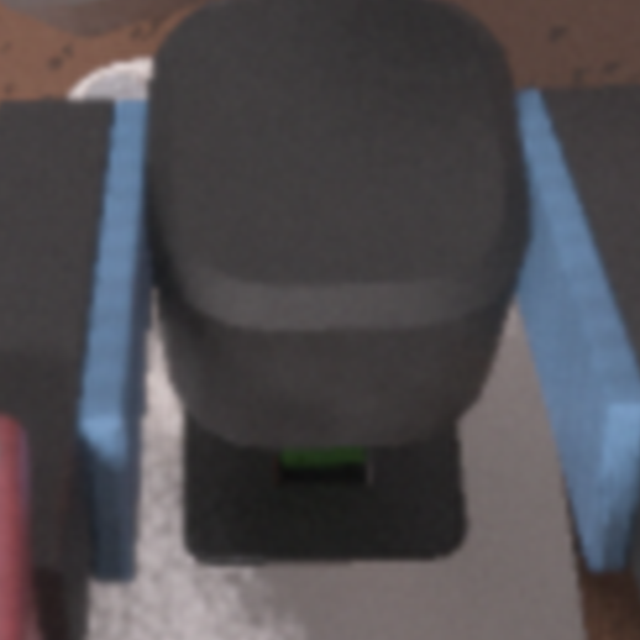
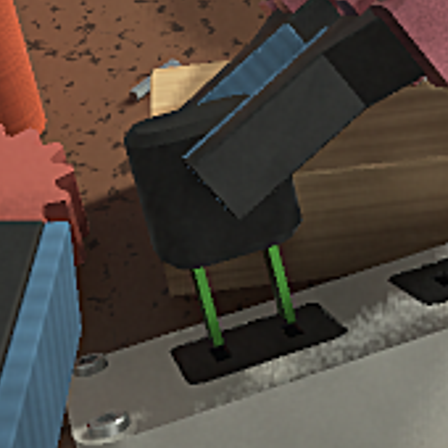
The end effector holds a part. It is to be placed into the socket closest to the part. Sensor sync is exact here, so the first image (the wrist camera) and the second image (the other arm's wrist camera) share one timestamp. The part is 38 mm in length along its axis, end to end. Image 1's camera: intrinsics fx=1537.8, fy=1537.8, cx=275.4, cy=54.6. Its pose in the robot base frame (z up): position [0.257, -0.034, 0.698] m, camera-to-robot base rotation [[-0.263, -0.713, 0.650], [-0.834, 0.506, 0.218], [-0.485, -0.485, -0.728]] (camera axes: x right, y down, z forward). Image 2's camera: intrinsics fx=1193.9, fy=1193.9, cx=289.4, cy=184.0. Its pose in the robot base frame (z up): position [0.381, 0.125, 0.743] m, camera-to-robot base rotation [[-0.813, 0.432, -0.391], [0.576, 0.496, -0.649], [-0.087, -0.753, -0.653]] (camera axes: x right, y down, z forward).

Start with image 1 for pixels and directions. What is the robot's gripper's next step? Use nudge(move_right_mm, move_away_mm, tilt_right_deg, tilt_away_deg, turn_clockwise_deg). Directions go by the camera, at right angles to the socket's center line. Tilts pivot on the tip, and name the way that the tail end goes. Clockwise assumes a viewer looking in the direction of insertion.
nudge(0.1, -0.2, 0, 0, 0)
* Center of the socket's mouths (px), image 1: (318, 391)
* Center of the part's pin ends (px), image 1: (318, 378)
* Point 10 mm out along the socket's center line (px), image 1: (321, 339)
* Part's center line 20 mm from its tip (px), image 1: (326, 265)
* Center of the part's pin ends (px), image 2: (252, 330)
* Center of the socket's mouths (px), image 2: (256, 341)
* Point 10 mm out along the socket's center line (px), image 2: (241, 286)
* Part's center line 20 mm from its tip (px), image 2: (222, 218)
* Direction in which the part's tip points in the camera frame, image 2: [0.24, 0.95, 0.21]
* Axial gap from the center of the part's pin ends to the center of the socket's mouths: 0.2 cm
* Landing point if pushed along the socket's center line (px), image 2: (255, 341)
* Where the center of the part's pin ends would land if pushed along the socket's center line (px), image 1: (317, 388)
